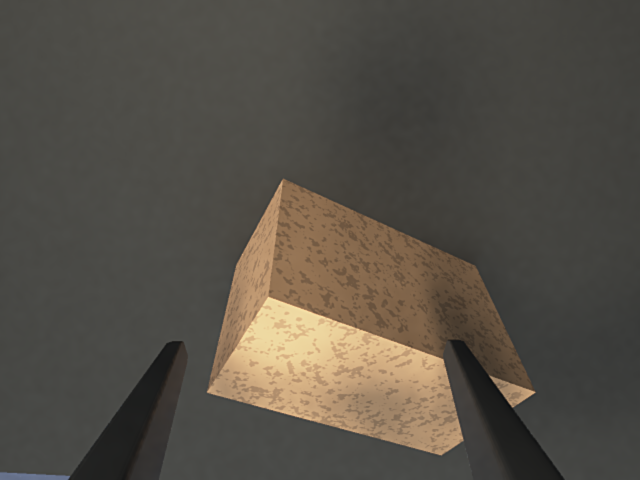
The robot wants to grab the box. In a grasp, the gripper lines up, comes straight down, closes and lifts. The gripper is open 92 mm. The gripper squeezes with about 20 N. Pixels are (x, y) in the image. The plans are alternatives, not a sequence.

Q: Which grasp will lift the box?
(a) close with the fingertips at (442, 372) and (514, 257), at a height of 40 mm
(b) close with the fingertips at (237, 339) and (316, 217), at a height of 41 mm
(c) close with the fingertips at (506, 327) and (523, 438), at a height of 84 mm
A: (b)

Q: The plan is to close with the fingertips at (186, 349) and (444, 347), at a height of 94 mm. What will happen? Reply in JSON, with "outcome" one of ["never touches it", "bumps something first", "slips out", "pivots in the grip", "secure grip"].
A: {"outcome": "never touches it"}

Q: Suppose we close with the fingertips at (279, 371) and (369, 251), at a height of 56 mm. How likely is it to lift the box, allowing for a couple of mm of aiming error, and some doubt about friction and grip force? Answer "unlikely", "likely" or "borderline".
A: likely

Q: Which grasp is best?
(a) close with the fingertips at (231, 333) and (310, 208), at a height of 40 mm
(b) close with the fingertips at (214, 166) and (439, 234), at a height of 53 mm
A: (a)
